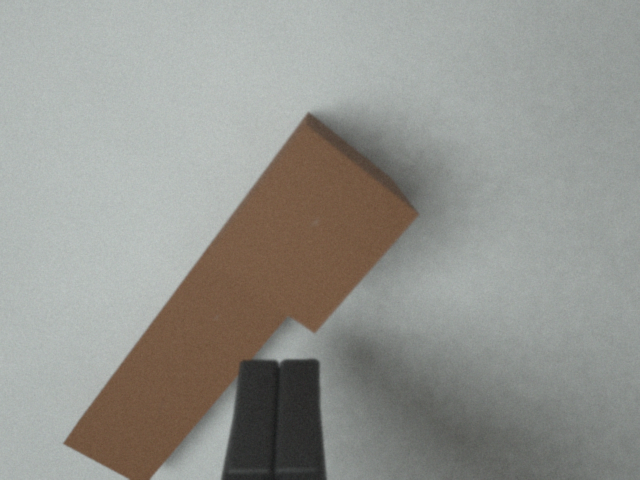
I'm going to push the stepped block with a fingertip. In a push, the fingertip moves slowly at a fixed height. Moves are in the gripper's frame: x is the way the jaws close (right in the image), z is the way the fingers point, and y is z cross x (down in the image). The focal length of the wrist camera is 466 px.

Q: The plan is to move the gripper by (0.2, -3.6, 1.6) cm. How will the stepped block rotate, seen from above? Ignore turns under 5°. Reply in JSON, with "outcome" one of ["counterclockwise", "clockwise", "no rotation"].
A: {"outcome": "counterclockwise"}

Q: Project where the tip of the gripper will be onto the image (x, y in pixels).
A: (285, 247)
